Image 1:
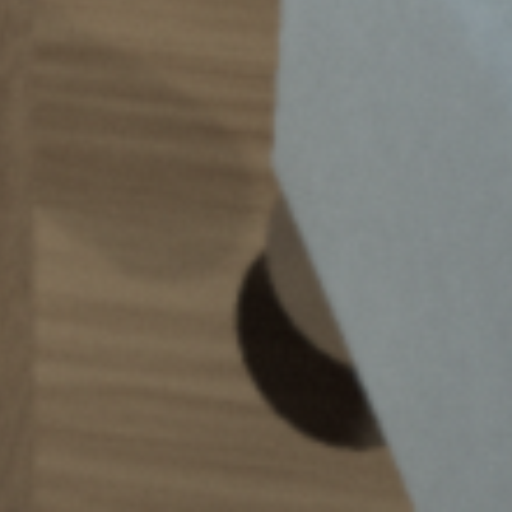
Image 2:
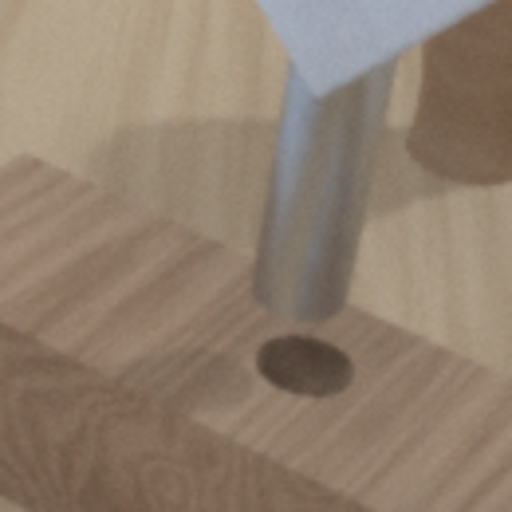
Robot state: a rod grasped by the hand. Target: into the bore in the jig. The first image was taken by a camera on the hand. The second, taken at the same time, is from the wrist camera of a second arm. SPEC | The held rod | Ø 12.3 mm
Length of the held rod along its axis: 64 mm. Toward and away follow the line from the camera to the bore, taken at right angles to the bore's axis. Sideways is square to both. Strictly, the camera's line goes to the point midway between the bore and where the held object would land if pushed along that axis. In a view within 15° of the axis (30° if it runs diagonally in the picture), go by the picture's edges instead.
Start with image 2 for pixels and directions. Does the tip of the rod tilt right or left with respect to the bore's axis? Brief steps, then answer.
Tip at (299, 293)
20 mm back along its center line: (326, 147)
If it were straight, that would be at (331, 149)
The difference has a component of 5.0 px left
At about 8.55 px/mm, that's 5.0 / 8.55 = 0.6 mm
Its rear end leans asin(0.6 / 20) = 2° that way, so its tip points right
Answer: right

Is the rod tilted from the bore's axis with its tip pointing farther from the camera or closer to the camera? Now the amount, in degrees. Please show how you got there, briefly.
If it were straight, the rod would be seen about 57° from end-on
It's seen about 58° from end-on
Its rear end leans 58 - 57 = 1° farther from the camera, so its tip points closer to the camera
Answer: closer, 1°
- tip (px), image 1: (368, 261)
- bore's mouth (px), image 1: (338, 335)
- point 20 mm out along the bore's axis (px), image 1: (440, 283)
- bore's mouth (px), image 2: (304, 365)
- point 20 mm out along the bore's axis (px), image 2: (336, 231)
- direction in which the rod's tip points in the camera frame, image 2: [-0.09, 0.70, 0.70]
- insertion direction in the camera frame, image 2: [-0.12, 0.69, 0.71]
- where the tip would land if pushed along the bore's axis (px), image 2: (284, 360)
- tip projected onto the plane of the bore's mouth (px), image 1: (321, 289)
